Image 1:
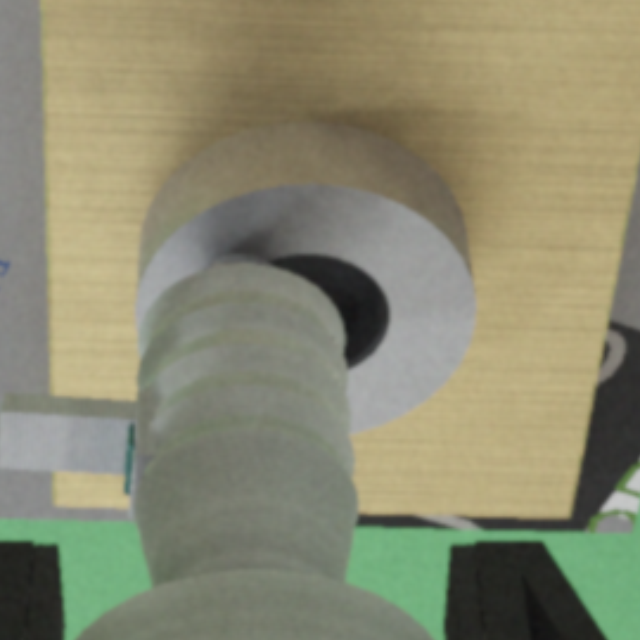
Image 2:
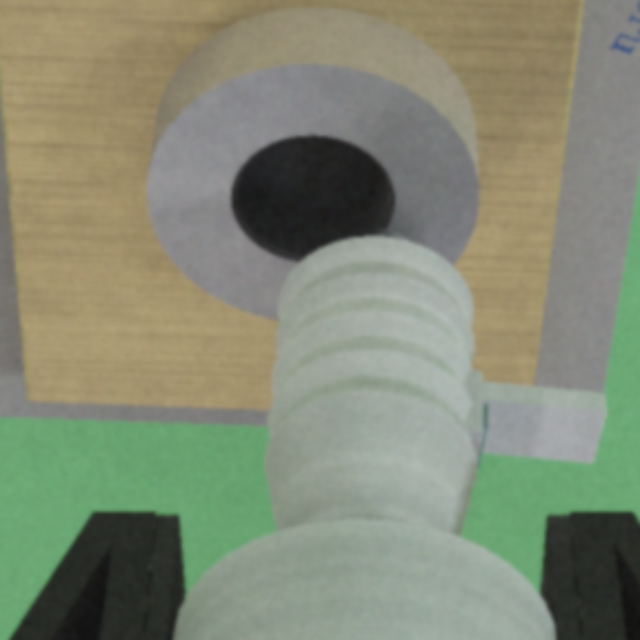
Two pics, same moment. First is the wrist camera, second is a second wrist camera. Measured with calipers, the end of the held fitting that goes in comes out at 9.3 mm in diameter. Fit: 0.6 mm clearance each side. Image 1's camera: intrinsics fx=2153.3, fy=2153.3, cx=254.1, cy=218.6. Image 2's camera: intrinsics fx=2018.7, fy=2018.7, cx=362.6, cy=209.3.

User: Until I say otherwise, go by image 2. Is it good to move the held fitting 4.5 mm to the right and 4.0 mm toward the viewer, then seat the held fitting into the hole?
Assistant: Not yet. That move goes the wrong way. Shift the held fitting 4.5 mm to the left and 4.0 mm toward the viewer. Then push it straight in.
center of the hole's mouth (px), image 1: (305, 318)
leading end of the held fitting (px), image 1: (239, 284)
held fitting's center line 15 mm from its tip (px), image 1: (244, 447)
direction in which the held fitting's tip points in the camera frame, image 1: [-0.03, -0.63, 0.78]
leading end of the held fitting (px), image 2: (377, 257)
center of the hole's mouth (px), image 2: (313, 200)
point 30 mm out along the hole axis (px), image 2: (299, 529)
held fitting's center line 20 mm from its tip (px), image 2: (370, 466)
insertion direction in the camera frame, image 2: [0.01, -0.63, 0.78]
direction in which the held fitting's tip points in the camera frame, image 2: [0.03, -0.63, 0.78]
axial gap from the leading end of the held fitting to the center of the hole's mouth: 1.2 mm
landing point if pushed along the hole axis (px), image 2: (377, 246)
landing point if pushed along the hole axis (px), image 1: (239, 272)

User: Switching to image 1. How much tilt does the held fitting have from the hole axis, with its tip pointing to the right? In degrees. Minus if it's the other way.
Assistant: -1.0
